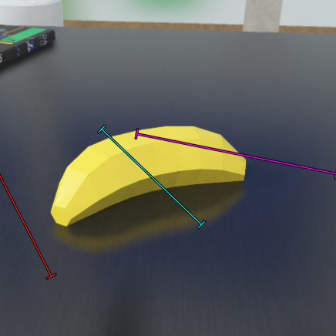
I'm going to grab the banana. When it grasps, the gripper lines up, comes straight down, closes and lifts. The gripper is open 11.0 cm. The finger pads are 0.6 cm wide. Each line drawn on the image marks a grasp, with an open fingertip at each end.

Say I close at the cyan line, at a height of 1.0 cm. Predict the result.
It's held firmly, and lifts cleanly.
